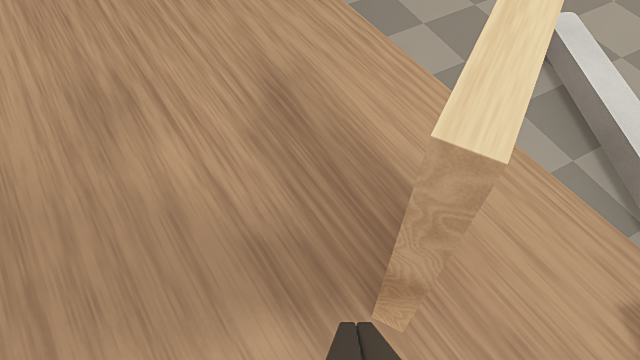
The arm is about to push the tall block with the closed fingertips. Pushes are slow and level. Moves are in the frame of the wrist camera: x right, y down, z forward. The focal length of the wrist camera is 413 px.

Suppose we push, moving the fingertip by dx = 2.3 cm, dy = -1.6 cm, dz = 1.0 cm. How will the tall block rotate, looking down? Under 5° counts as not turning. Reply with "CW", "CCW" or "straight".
CCW

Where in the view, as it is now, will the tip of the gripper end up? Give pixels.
(416, 281)

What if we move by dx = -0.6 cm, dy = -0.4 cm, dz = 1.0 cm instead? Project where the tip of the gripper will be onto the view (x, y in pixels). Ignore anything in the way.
(335, 314)

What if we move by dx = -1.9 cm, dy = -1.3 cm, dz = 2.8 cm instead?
(301, 277)

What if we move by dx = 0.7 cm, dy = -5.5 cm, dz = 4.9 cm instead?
(362, 172)

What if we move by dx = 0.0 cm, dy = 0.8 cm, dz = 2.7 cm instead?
(349, 331)
